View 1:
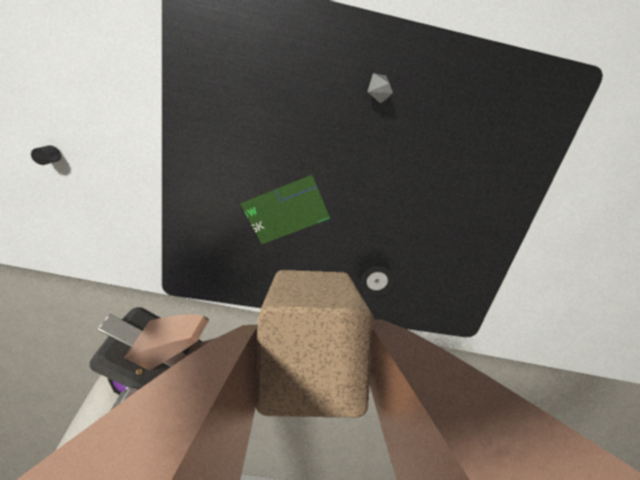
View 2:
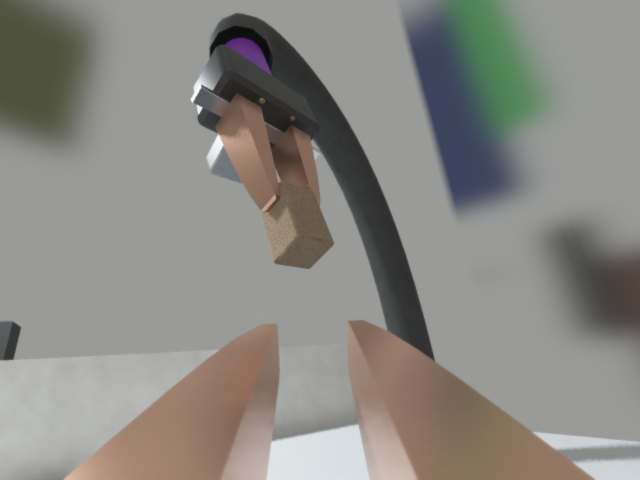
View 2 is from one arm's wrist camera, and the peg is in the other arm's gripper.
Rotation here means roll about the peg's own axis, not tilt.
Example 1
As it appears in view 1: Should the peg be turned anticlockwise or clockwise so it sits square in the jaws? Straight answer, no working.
anticlockwise

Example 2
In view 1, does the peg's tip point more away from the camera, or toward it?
away

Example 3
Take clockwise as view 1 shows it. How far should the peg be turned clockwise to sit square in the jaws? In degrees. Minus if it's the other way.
-4

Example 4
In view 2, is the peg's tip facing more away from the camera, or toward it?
toward
